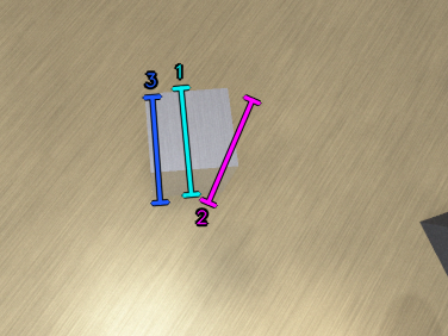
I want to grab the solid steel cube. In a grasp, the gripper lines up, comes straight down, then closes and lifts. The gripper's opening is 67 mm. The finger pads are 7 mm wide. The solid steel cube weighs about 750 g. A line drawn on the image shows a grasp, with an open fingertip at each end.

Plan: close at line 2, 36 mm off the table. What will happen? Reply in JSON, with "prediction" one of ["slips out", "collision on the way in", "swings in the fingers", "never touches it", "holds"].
{"prediction": "slips out"}
